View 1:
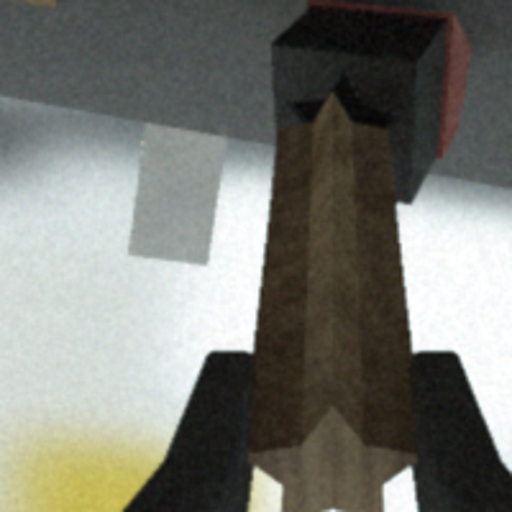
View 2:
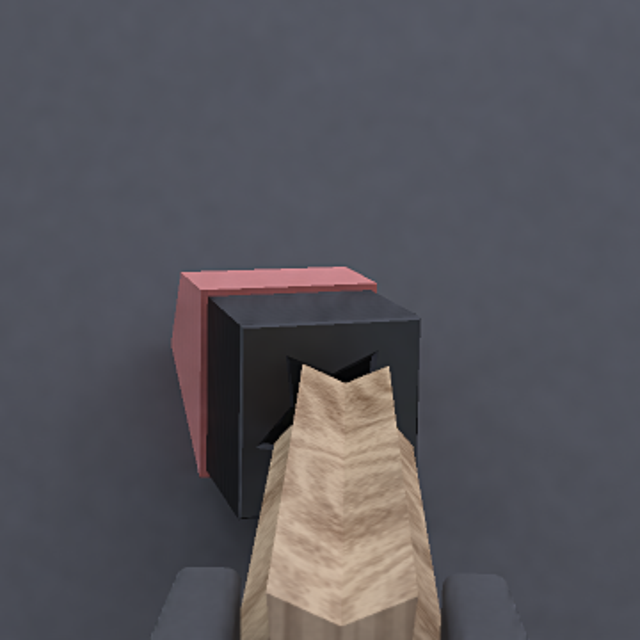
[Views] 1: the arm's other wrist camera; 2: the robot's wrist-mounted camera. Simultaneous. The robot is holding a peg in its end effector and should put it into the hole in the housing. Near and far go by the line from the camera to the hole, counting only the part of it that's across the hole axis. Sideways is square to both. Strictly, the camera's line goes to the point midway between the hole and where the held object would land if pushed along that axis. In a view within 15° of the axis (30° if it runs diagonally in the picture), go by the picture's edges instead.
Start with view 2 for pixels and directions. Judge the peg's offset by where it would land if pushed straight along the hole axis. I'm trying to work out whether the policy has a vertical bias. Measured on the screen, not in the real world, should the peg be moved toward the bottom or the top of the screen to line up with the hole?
Bottom
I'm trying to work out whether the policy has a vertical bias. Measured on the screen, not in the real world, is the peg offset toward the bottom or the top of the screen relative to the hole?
Top
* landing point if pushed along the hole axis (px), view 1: (342, 132)
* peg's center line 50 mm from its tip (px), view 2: (342, 539)
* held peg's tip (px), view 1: (332, 145)
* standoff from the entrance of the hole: 6.7 mm
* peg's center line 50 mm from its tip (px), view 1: (332, 291)
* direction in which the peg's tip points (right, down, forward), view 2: [0.00, -0.11, 0.99]
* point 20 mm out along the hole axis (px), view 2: (371, 454)
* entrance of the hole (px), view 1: (343, 127)
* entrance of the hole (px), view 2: (331, 417)
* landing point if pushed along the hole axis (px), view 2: (331, 411)
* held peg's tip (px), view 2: (344, 422)
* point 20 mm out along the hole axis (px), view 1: (310, 171)
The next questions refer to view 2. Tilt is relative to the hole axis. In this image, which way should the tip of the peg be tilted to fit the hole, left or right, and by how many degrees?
Left, 18 degrees
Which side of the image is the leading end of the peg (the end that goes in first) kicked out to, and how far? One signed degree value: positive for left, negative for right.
-18°
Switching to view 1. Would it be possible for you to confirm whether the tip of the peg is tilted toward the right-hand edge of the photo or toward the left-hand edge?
It is tilted toward the left-hand edge.
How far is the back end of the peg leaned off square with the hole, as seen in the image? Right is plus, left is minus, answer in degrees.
15°
